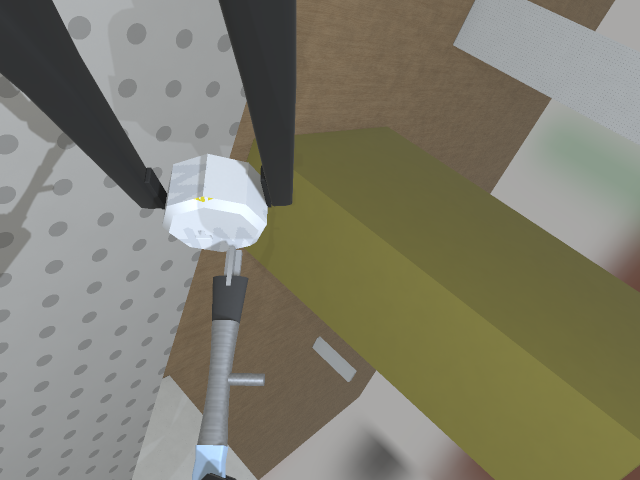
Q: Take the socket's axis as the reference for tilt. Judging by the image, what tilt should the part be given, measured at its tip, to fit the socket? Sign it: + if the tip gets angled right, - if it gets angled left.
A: -2°
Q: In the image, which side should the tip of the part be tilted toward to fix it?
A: Left
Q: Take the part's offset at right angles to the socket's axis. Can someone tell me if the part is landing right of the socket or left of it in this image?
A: It's landing right of it.
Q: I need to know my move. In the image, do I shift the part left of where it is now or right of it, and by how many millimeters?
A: Left of it, 9 mm
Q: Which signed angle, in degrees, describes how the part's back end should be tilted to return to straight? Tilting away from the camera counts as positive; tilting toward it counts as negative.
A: -3°
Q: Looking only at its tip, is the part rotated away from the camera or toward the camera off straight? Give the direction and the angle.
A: Toward the camera, 3°
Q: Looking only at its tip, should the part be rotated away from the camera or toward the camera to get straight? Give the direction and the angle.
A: Away from the camera, 3°
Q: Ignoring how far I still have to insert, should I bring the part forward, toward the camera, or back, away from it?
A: I should bring it forward.
